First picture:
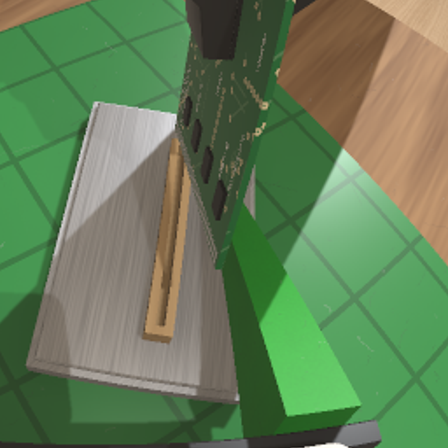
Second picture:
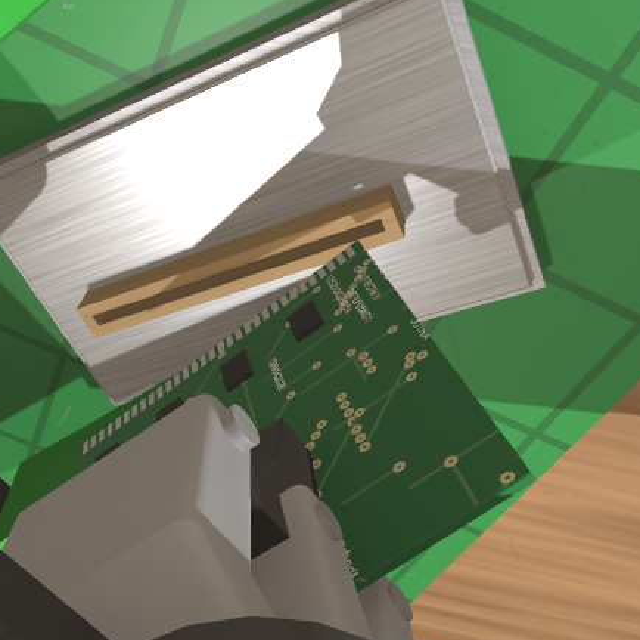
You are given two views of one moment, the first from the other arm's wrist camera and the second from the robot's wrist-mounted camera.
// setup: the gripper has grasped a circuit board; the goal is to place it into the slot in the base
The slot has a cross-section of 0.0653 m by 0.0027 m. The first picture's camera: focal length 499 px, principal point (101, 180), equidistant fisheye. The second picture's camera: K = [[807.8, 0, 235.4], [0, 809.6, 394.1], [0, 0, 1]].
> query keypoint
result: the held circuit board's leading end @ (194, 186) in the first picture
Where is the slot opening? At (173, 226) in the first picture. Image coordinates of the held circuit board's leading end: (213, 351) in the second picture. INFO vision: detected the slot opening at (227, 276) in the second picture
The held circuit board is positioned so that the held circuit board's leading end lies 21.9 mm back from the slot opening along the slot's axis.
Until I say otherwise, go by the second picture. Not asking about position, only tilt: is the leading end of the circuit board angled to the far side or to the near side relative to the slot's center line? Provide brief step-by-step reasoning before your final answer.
Leading end at (213, 351)
10 mm back along its center line: (220, 378)
If it were straight, that would be at (201, 385)
The difference has a component of 10.8 px to the near side
At about 4.4 px/mm, that's 10.8 / 4.4 = 2.5 mm
Its rear end leans asin(2.5 / 10) = 14° that way, so its leading end points to the far side
Answer: far side

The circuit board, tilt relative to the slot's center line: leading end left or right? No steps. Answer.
left

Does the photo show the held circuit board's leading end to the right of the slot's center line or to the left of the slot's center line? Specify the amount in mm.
2.3 mm right

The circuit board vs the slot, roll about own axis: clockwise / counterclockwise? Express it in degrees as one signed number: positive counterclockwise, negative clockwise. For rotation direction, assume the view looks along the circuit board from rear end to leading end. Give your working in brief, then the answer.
Across its leading end, its midline runs from (85, 445) to (354, 246)
Matched to the slot, that would run from (66, 425) to (369, 272)
So it's rolled about 11° counterclockwise
Answer: 11

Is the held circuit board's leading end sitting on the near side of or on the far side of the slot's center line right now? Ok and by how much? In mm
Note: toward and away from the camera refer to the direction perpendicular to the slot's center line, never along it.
1.4 mm to the far side

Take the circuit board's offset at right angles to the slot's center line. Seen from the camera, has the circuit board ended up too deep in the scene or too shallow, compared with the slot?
Too deep

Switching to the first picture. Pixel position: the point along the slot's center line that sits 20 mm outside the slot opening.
(183, 190)

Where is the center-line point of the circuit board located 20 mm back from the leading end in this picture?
(208, 122)

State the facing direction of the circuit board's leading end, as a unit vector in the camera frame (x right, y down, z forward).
[-0.08, 0.82, 0.57]

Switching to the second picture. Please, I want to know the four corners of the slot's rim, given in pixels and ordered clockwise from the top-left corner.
(92, 315), (380, 218), (385, 231), (99, 325)

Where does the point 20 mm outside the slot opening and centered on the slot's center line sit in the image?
(206, 334)

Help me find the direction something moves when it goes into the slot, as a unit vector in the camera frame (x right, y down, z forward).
[0.18, -0.64, 0.75]

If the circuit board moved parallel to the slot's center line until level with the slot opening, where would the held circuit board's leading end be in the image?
(236, 286)

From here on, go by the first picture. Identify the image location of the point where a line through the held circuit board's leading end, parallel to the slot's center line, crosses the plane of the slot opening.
(181, 225)

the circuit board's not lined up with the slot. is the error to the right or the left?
to the right

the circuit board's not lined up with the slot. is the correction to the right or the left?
to the left
